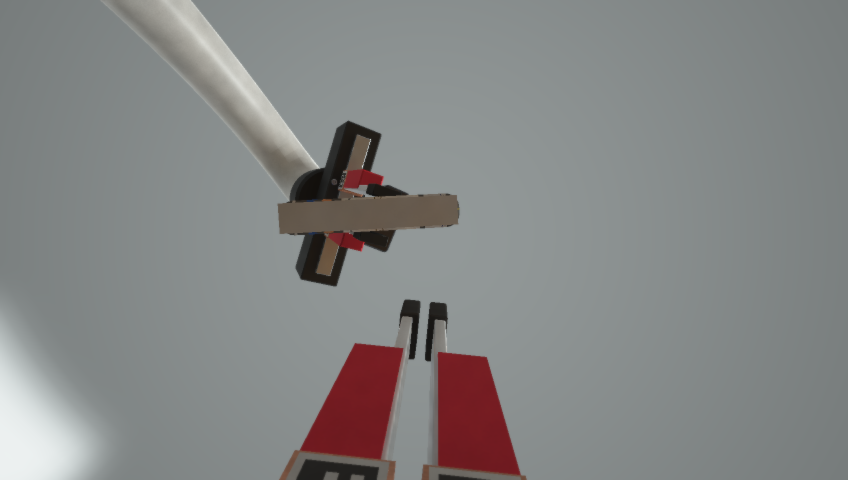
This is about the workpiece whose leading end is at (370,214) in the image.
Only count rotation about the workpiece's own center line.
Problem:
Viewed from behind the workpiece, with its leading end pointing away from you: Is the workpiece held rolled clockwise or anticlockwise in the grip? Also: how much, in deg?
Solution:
Clockwise, 20°
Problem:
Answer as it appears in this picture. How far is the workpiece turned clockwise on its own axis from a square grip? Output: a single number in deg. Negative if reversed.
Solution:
-20
